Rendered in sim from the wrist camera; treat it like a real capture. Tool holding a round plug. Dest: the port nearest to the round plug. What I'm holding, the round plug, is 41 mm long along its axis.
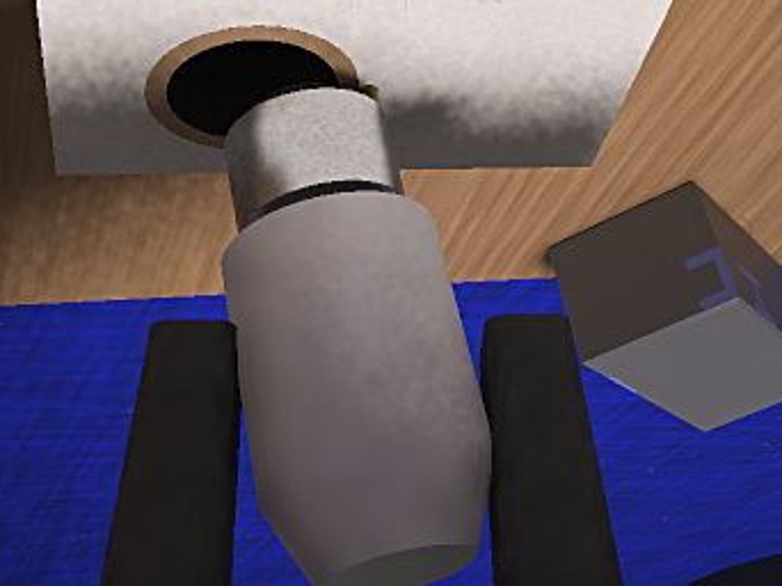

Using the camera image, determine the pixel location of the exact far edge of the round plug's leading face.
(302, 146)
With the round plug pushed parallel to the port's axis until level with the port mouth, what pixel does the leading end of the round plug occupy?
(300, 109)
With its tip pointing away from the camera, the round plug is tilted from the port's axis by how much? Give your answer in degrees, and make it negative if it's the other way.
-1
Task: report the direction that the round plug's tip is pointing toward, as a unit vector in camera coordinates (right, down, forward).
[-0.22, -0.79, 0.57]
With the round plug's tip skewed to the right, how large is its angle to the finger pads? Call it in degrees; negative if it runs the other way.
-11
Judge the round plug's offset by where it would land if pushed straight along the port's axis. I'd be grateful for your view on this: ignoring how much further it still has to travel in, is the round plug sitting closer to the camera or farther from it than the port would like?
farther
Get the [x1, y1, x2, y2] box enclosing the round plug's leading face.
[245, 82, 356, 147]
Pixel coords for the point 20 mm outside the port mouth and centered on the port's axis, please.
(262, 290)
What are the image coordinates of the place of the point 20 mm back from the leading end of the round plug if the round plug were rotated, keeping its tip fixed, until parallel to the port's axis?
(316, 313)
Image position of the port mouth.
(253, 91)
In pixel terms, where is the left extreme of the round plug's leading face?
(245, 125)
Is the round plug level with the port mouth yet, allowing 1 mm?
Yes
